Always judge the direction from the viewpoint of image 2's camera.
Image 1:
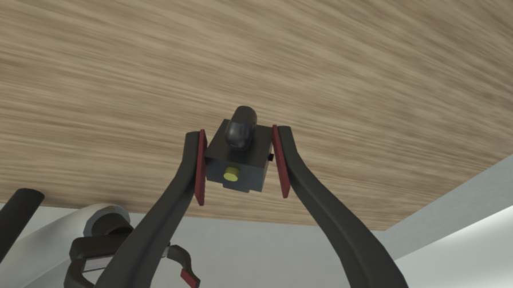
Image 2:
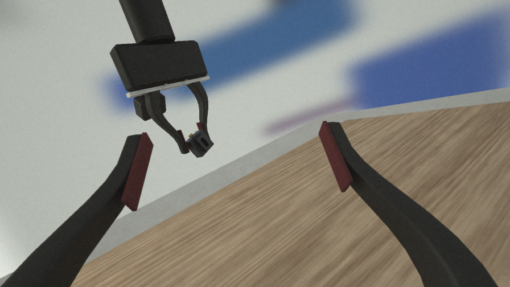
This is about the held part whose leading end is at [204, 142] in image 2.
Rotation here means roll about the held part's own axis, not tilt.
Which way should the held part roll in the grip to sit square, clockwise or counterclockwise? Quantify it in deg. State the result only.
19° clockwise
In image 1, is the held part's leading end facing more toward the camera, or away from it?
Away
